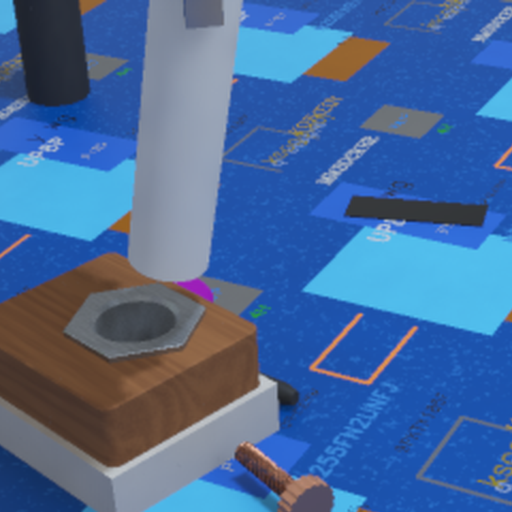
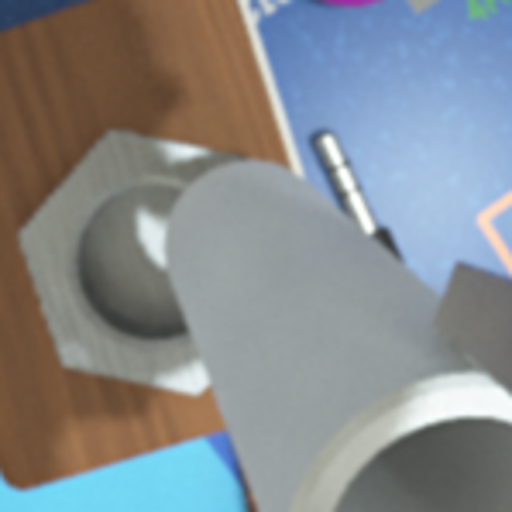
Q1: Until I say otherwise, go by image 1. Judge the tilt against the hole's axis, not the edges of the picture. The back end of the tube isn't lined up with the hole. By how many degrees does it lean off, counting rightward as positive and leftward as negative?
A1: +10°
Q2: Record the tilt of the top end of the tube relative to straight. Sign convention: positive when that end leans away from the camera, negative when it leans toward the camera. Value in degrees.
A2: -5°
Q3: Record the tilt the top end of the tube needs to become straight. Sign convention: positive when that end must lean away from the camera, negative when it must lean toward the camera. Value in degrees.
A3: 5°
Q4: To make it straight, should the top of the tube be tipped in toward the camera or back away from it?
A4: It should be tipped 5 degrees back away from the camera.
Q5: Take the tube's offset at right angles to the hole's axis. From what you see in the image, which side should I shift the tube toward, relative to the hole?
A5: The left
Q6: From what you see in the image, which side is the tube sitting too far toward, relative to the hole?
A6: The right
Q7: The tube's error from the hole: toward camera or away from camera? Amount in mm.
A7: Away from camera, 12.5 mm.
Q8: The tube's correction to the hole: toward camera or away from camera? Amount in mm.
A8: Toward camera, 12.5 mm.
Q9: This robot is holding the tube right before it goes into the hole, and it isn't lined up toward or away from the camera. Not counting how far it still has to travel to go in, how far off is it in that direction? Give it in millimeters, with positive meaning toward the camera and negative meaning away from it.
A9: -12.5 mm
